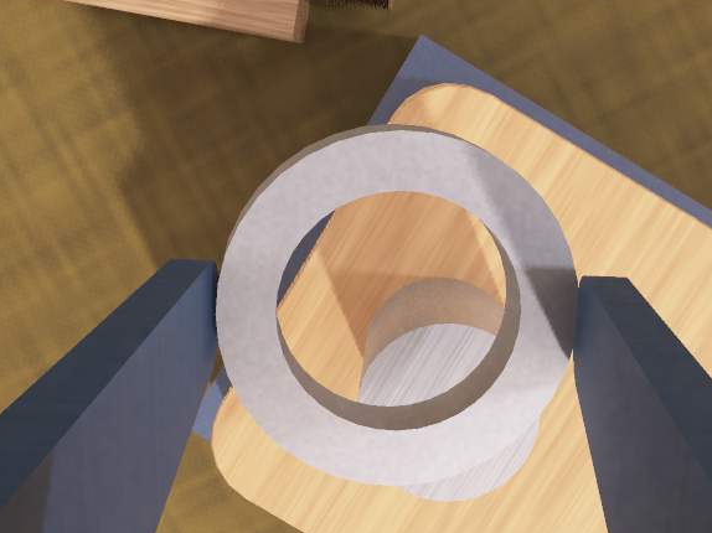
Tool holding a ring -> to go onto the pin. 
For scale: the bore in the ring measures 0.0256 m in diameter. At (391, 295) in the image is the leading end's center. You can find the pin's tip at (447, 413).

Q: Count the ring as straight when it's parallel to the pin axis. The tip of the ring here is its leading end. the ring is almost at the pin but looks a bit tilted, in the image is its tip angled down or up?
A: its tip is angled up.
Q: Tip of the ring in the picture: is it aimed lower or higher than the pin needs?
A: higher
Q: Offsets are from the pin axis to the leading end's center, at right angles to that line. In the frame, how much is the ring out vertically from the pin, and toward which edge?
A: 17.5 mm, toward the top edge
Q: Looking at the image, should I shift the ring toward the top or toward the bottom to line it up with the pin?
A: Shift it toward the bottom of the image.
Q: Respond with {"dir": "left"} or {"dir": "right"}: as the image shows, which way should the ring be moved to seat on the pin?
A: {"dir": "right"}
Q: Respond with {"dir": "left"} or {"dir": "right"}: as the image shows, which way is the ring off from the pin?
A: {"dir": "left"}
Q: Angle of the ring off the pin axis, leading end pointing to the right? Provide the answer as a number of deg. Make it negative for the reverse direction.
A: -6
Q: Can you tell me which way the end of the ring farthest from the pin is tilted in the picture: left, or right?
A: Right
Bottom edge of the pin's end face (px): (447, 501)
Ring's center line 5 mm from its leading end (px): (396, 305)
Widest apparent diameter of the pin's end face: 184 px
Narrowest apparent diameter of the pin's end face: 176 px
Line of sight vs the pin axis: 16°
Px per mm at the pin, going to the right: 8.1
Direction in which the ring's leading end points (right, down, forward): [-0.07, -0.18, 0.98]
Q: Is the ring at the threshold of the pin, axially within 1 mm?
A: No
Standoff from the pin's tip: 14.3 mm
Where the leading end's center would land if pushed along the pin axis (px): (392, 273)
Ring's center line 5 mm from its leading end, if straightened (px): (390, 304)
